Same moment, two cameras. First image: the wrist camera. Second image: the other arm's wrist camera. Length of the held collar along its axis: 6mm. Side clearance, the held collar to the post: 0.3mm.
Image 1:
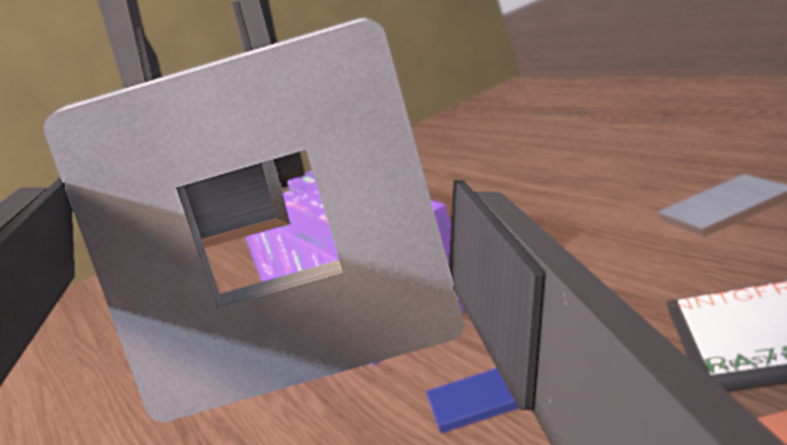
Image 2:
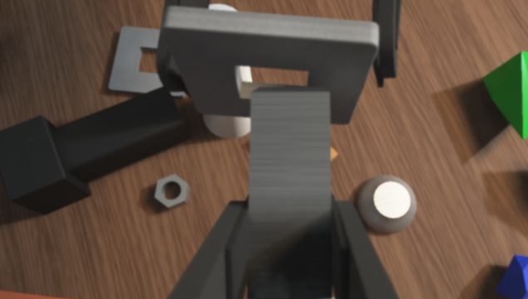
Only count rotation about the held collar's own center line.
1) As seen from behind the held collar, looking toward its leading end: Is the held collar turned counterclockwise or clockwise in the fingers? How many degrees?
counterclockwise, 17.4°
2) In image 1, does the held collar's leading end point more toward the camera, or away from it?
away
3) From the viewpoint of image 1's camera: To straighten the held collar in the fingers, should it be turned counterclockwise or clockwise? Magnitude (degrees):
clockwise, 17.4°
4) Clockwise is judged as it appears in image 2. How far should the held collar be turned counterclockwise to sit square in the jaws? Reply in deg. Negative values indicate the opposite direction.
17.4
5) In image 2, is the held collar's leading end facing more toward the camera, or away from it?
toward
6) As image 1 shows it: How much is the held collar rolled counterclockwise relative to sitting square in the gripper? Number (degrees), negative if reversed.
17.4
